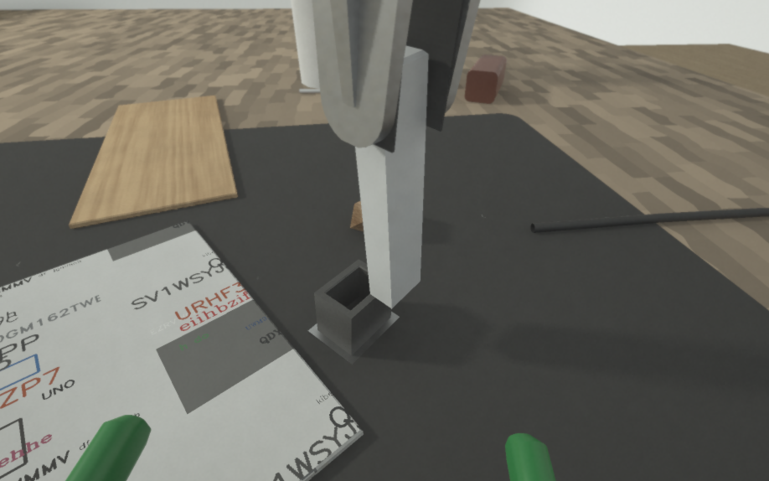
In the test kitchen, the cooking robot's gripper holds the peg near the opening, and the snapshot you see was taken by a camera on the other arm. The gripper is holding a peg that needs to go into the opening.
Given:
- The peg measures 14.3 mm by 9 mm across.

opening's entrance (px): [355, 286]
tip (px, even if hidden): [395, 289]
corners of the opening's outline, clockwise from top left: [325, 292], [359, 266], [383, 281], [350, 309]
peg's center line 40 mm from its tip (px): [392, 187]
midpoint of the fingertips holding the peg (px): [388, 128]
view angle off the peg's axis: 40°
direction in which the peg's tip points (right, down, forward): [0.02, 0.73, 0.68]
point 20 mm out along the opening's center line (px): [355, 240]
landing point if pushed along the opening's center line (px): [395, 293]
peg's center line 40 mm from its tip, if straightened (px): [406, 182]
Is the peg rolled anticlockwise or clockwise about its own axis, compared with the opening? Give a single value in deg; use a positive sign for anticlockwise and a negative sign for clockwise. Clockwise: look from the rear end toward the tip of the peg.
-3
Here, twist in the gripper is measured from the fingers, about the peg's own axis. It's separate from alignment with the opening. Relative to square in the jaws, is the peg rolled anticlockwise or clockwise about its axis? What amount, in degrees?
0°
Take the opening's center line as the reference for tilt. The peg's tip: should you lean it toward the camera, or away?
toward
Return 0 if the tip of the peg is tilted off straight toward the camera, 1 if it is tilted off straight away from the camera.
1
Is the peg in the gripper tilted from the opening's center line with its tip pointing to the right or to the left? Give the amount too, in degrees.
right, 5°
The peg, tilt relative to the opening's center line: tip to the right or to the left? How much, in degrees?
right, 5°
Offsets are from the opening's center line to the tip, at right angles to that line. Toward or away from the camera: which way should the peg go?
Away from the camera
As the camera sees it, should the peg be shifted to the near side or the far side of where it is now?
the far side
